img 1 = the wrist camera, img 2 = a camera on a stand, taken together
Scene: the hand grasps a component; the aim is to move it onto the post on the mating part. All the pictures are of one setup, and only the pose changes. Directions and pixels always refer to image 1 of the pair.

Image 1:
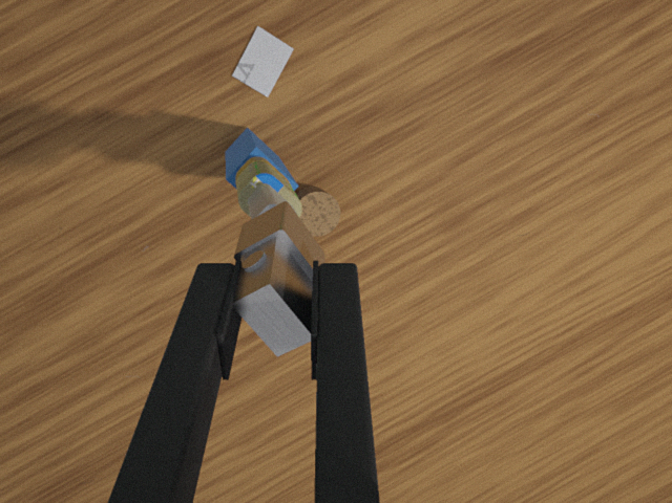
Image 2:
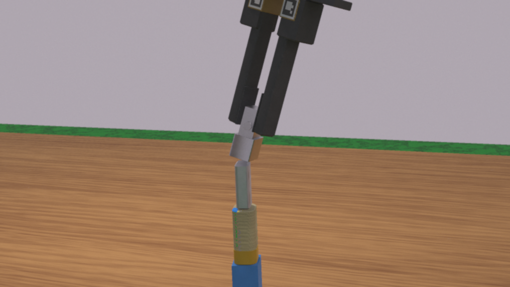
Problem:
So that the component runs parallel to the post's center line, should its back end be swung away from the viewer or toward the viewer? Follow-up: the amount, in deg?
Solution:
10° toward
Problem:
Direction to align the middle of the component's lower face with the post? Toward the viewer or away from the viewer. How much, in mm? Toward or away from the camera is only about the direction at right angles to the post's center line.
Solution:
2.0 mm toward
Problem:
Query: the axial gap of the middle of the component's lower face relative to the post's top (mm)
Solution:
3.4

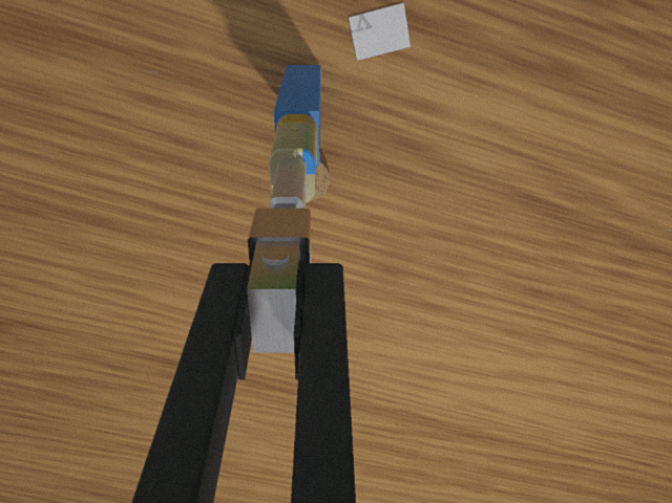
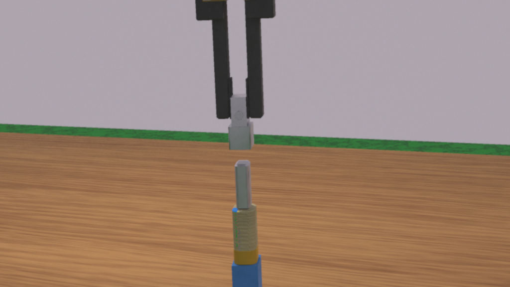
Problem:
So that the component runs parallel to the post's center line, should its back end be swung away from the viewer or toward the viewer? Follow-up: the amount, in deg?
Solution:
0°
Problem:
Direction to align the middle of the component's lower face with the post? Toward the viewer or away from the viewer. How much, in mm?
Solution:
0.0 mm
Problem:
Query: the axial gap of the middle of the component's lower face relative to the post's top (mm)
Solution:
11.9

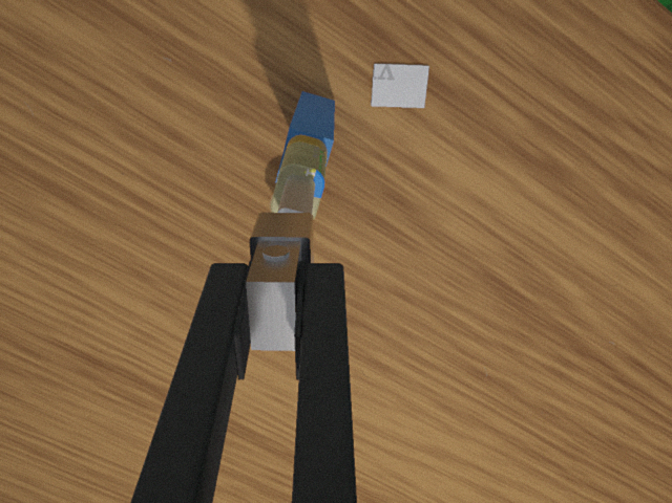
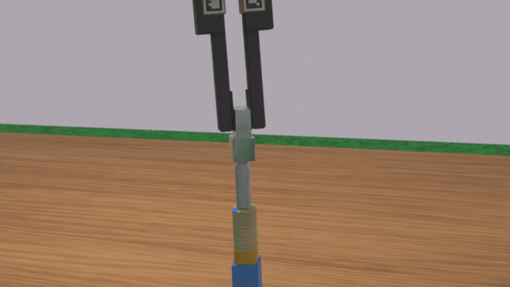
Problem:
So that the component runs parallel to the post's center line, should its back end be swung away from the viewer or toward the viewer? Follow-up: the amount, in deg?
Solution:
0°
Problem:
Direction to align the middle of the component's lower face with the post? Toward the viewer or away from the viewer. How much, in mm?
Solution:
2.5 mm toward
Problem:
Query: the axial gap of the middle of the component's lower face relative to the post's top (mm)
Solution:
1.9

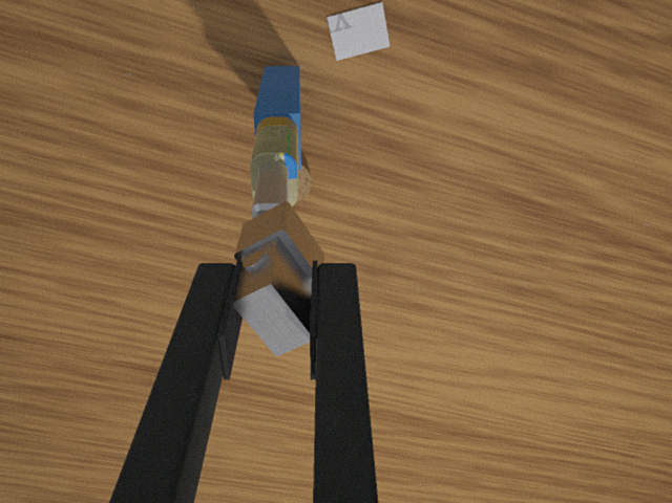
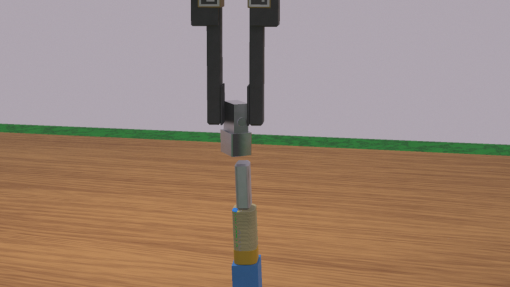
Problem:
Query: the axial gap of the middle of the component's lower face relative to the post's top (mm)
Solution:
6.9

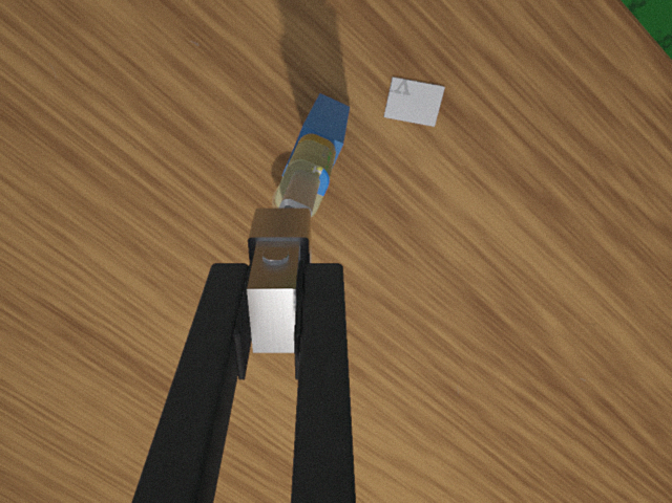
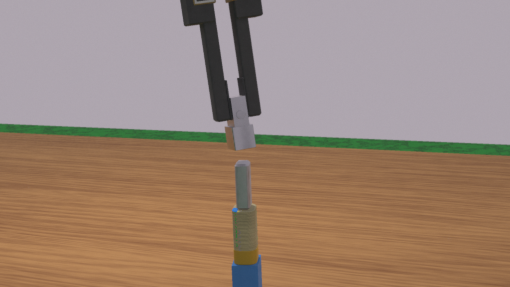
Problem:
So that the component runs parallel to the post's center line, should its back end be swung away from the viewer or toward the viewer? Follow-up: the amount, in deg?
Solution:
4° toward
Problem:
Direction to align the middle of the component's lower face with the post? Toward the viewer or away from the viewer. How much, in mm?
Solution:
0.0 mm
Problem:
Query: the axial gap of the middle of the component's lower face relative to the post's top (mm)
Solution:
11.1
